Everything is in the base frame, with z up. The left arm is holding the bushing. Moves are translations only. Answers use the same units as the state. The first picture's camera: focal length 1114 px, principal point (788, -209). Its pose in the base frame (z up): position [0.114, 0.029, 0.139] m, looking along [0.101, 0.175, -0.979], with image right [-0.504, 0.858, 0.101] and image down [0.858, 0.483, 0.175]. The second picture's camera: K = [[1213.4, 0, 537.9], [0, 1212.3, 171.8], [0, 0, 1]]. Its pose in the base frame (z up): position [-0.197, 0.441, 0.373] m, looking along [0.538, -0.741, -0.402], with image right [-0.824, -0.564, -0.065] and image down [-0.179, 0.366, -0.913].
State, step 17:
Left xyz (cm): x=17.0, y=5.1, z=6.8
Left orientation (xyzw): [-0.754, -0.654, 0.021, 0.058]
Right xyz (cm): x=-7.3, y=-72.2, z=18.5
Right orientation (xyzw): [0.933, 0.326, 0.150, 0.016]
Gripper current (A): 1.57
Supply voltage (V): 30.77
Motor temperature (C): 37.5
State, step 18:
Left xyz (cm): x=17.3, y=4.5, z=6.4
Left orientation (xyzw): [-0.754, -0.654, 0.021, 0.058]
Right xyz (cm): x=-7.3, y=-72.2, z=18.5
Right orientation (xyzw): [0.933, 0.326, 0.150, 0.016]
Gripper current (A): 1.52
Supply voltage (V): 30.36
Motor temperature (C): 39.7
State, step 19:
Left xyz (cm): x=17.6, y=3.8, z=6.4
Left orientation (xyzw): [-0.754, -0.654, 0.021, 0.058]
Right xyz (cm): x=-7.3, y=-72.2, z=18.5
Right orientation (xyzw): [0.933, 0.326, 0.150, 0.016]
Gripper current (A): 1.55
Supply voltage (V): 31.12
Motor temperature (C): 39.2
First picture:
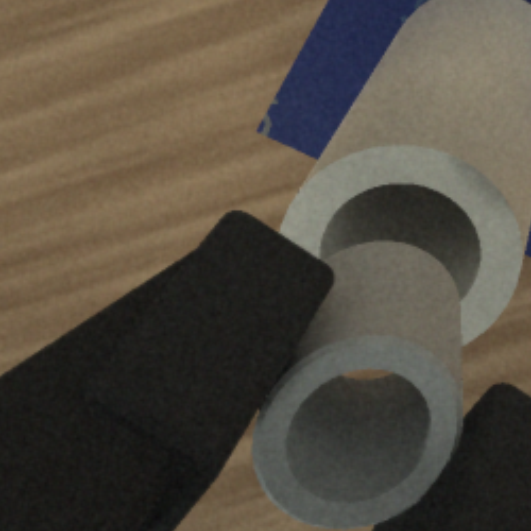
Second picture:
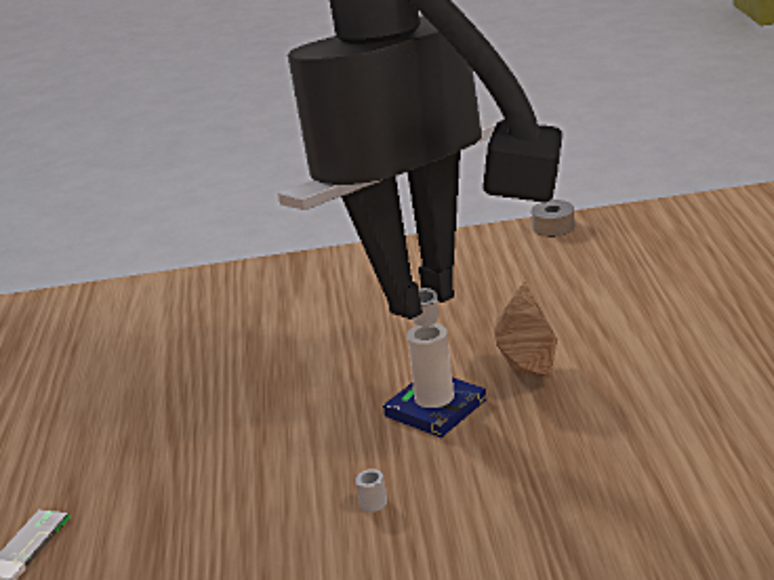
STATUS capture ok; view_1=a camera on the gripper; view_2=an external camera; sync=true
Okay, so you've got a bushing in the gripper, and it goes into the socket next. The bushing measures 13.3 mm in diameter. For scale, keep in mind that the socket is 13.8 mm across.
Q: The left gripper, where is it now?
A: x=17.6, y=3.8, z=6.4
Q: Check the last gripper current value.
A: 1.55 A
